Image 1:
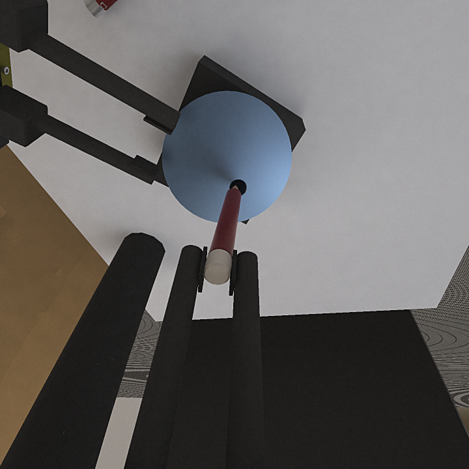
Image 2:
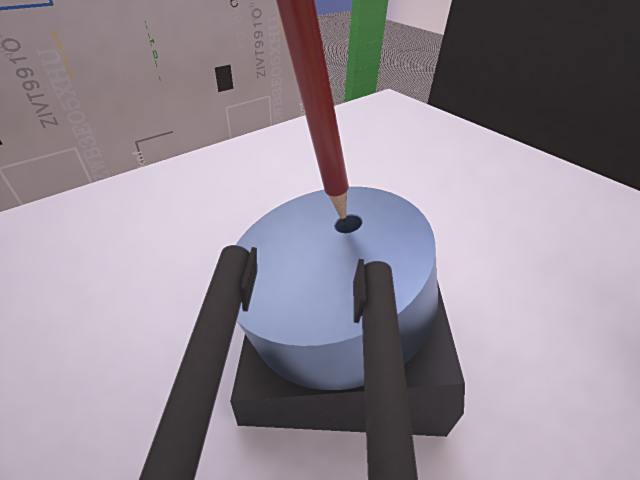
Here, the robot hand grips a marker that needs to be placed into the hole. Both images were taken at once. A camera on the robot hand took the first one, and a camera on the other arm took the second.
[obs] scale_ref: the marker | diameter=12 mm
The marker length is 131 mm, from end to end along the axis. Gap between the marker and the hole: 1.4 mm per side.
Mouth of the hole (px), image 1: (238, 187)
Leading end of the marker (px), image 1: (235, 185)
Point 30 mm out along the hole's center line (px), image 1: (240, 200)
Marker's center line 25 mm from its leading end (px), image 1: (233, 194)
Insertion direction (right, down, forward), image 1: [-0.04, -0.49, 0.87]
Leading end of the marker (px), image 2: (344, 224)
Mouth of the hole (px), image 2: (348, 223)
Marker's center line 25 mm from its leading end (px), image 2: (337, 190)
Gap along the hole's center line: 2 mm
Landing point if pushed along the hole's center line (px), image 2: (345, 227)
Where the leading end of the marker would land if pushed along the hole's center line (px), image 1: (235, 184)
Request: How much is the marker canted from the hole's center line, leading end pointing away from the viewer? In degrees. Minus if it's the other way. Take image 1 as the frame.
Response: 3
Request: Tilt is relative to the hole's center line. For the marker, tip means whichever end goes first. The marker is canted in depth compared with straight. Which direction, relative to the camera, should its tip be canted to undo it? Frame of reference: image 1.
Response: Toward the camera
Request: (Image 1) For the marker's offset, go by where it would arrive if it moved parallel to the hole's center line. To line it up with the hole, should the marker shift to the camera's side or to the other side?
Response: the other side
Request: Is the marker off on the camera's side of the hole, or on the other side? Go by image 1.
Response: the camera's side
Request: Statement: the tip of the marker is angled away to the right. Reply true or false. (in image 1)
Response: true
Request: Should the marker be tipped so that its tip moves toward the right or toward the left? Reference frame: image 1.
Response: Its tip should move toward the left.
